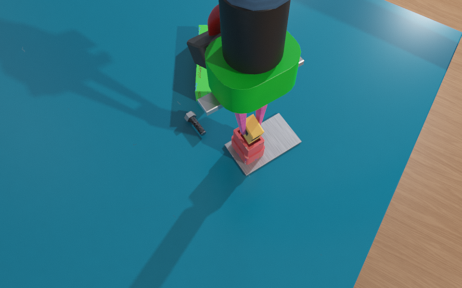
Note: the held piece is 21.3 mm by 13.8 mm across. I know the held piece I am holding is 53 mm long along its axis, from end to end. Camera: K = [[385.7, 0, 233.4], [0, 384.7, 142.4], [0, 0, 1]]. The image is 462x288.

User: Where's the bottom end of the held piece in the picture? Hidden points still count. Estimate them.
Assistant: (248, 133)
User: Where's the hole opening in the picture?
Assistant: (248, 135)
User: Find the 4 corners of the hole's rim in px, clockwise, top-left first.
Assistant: (237, 131), (249, 124), (260, 139), (248, 147)
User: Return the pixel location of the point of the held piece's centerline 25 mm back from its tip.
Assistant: (250, 130)
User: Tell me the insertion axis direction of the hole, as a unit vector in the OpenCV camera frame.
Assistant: [-0.01, 0.42, 0.91]
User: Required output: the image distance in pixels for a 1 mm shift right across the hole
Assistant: 0.9
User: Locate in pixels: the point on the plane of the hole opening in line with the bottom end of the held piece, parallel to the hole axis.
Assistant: (248, 135)
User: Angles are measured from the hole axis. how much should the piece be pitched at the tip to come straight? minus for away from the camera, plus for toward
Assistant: +18.6°
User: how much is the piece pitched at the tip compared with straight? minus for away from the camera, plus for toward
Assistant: -18.6°
